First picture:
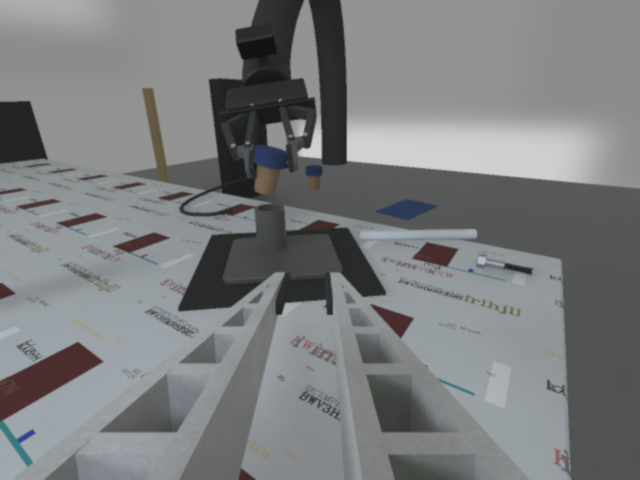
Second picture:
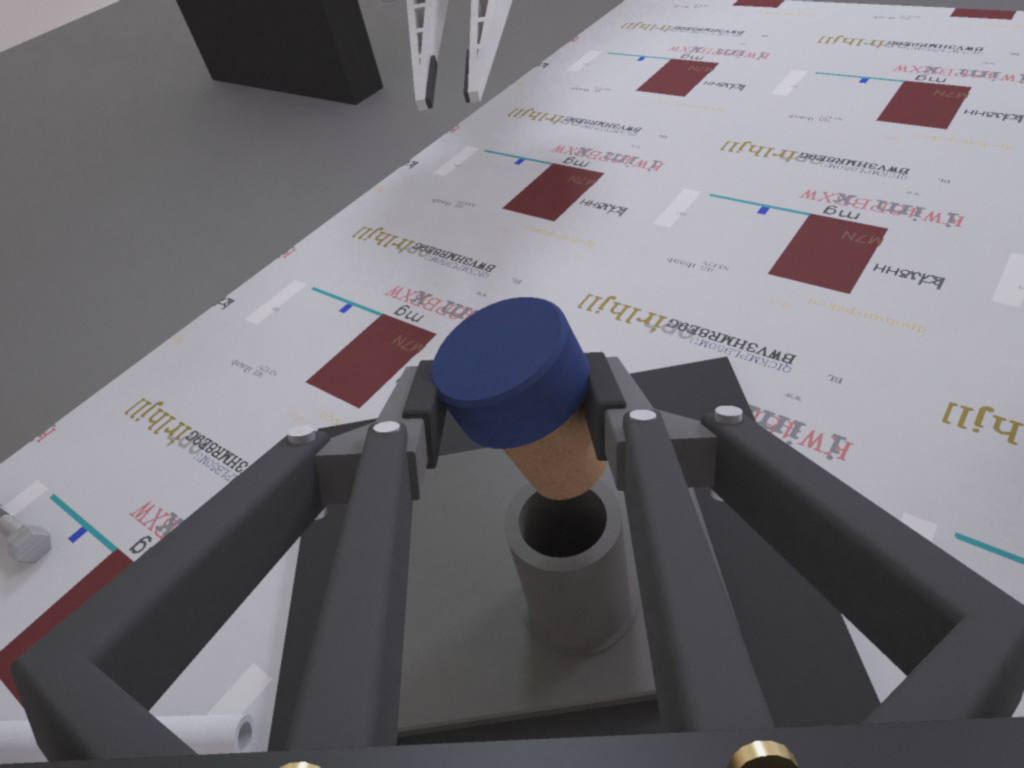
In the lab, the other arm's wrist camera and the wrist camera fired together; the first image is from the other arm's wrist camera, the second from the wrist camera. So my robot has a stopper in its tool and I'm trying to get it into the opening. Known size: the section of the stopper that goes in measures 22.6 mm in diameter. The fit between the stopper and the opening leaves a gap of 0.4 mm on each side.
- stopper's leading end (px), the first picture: (264, 191)
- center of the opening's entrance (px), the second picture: (562, 518)
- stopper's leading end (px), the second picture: (568, 465)
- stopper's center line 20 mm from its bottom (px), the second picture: (537, 414)
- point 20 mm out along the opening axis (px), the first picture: (268, 188)
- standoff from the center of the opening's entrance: 18.1 mm
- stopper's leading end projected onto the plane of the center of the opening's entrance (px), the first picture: (265, 208)
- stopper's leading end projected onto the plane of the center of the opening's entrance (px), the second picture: (575, 507)

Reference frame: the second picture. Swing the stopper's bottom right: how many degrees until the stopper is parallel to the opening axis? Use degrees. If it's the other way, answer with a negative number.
-14.3

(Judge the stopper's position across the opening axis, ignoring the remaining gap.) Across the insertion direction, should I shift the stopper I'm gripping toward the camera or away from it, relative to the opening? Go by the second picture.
I should shift it toward the camera.

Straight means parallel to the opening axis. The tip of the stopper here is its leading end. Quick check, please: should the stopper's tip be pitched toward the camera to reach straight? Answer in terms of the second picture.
No

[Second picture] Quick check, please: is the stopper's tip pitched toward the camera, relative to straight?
Yes
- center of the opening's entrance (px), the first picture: (269, 207)
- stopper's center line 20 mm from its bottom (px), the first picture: (267, 172)
